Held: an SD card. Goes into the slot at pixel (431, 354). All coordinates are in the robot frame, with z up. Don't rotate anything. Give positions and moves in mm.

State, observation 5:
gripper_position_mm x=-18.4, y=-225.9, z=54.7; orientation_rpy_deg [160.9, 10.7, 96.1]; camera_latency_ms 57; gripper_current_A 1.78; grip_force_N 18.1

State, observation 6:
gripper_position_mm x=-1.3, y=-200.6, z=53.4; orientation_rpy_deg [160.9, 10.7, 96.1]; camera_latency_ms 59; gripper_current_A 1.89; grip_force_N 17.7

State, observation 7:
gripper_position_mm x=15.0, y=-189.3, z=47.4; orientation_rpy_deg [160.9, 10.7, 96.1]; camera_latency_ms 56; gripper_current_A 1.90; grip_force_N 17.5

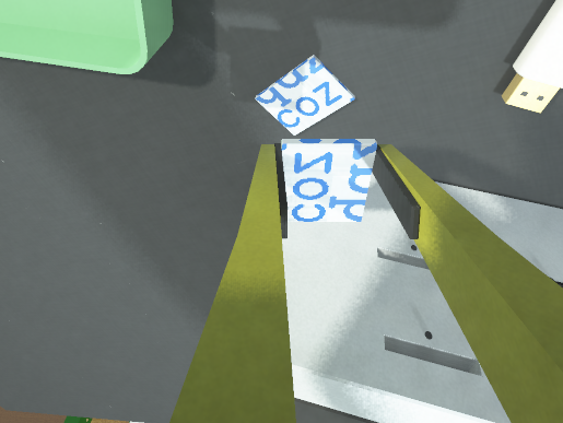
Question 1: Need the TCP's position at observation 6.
x=-1.3, y=-200.6, z=53.4
